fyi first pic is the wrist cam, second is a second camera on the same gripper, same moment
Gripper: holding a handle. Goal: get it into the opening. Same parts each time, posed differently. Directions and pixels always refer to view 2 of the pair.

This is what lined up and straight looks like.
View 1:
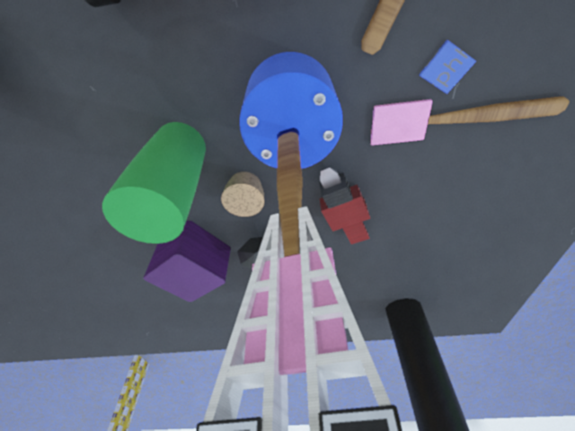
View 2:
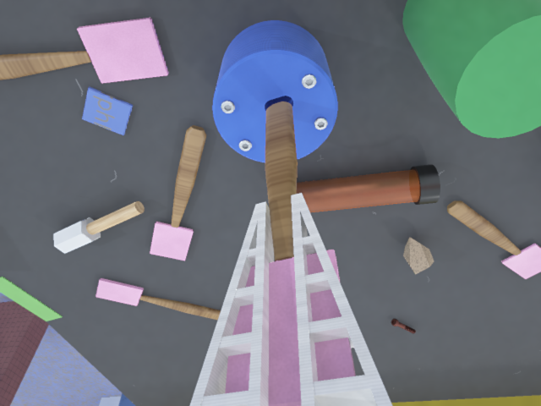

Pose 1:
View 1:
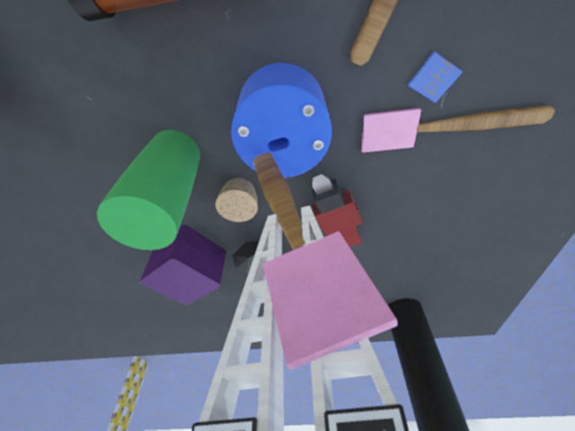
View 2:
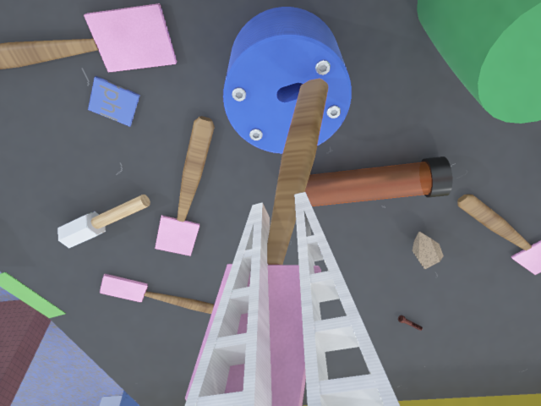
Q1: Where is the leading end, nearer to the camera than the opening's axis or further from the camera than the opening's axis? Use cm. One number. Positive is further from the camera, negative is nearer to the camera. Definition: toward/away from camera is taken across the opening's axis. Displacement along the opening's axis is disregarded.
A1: -0.45
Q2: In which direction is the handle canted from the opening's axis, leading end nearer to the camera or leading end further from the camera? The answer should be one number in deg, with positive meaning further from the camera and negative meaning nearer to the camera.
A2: -7.9
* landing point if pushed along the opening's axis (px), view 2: [314, 79]

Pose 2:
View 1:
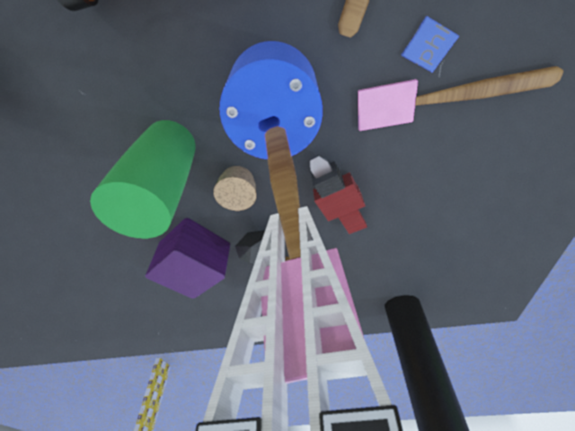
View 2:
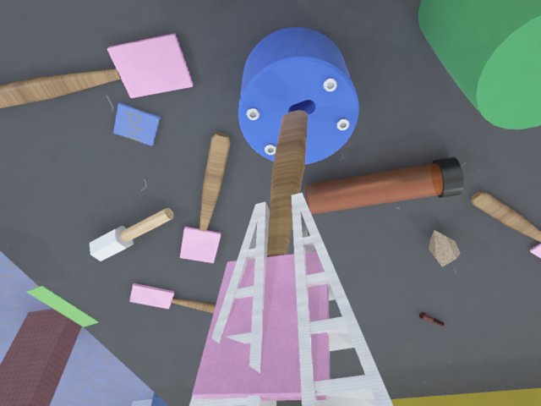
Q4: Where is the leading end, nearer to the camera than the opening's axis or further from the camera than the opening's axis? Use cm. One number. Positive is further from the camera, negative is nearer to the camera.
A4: -0.13
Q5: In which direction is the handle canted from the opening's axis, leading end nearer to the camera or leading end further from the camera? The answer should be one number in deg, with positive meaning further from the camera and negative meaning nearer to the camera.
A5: +4.3
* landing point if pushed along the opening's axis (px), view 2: [294, 108]

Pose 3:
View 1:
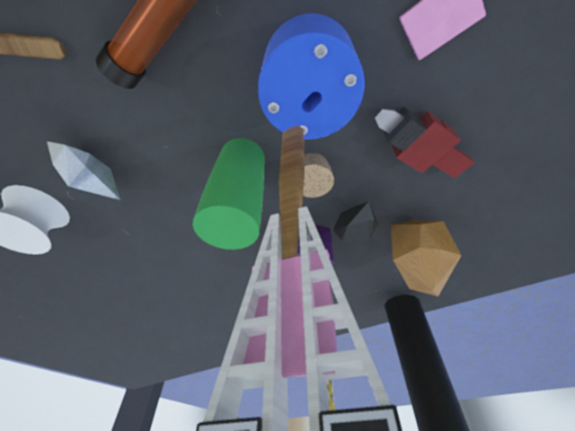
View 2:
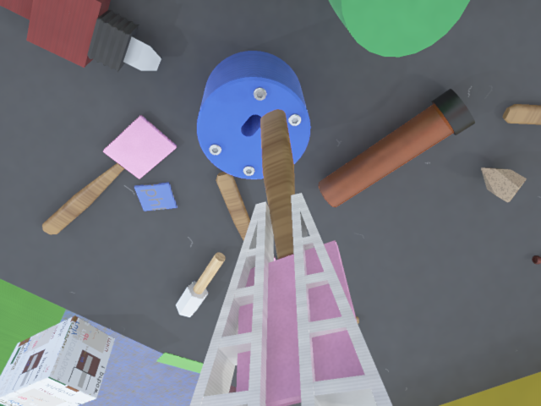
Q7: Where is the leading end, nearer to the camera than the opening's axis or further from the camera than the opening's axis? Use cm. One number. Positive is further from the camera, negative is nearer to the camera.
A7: -1.15
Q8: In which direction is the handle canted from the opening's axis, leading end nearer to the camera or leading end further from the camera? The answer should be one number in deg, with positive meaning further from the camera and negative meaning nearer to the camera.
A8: 0.0
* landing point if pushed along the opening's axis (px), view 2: [271, 104]
